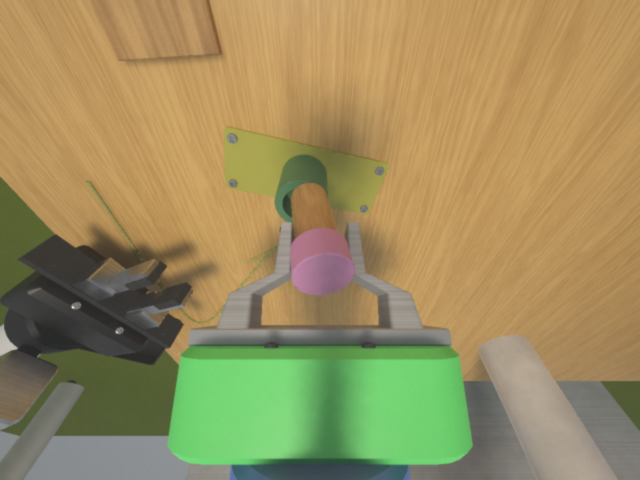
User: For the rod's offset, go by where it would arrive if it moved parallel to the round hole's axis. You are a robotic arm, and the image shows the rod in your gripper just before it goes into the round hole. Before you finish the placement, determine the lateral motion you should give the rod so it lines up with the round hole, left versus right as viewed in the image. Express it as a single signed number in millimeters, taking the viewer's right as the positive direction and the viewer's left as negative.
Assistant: -4.0 mm
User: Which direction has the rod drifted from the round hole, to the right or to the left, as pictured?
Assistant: It has drifted to the right.
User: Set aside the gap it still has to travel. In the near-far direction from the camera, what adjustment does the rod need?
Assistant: Move it farther from the camera.
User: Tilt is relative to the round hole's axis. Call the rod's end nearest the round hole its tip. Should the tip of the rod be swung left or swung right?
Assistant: It should be swung right.
